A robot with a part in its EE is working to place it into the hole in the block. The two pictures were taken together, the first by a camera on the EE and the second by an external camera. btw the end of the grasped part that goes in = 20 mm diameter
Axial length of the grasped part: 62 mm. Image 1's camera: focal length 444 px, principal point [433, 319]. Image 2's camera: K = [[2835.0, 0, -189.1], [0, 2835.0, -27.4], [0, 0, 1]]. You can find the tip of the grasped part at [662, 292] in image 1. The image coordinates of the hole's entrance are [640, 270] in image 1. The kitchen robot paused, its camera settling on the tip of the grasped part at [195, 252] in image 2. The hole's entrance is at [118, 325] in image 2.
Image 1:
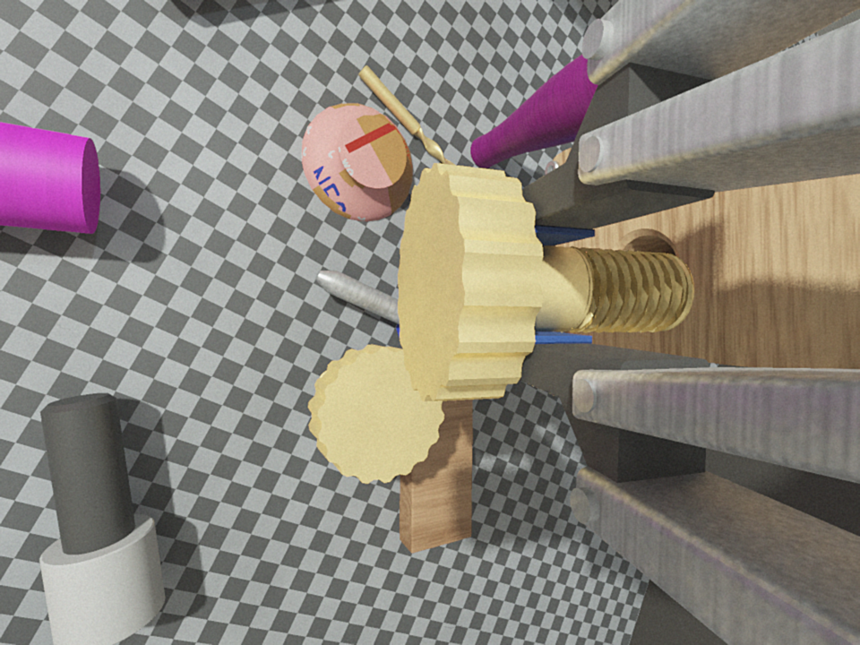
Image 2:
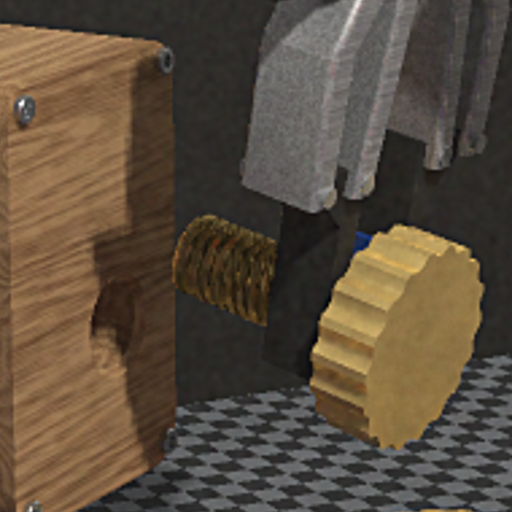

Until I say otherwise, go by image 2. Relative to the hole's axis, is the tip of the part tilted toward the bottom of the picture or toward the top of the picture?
Up
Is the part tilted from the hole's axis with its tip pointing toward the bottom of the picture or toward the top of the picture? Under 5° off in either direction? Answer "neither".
Up
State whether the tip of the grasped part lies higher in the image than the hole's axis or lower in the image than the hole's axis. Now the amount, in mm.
20 mm higher
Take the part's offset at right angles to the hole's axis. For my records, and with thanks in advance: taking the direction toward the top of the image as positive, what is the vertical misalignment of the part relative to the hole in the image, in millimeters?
+20 mm
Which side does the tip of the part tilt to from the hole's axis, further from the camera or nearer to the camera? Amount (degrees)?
1° further
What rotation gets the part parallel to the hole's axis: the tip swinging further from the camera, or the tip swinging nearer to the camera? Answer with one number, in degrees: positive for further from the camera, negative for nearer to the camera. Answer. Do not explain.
-1
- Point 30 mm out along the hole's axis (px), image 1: [568, 274]
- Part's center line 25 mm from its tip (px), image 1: [576, 289]
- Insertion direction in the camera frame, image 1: [0.88, -0.08, 0.47]
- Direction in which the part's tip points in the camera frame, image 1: [0.95, 0.01, 0.30]
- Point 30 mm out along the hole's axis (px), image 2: [229, 345]
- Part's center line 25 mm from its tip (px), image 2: [284, 289]
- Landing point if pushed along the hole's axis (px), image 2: [131, 241]
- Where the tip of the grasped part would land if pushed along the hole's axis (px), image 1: [704, 289]
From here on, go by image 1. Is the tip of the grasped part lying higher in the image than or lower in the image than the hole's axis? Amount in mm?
6 mm lower
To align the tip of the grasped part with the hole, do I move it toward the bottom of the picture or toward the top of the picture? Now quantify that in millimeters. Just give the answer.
6 mm up
